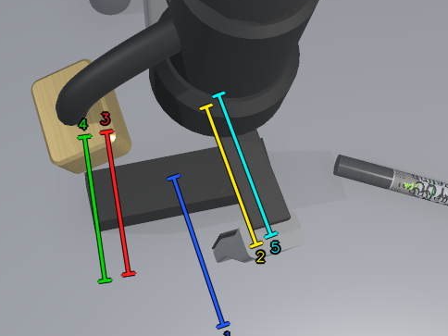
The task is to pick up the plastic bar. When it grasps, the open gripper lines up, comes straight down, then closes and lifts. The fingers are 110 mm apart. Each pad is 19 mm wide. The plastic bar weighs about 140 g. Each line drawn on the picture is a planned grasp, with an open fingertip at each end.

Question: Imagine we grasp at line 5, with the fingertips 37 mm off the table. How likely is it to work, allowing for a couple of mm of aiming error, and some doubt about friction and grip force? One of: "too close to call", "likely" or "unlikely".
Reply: unlikely
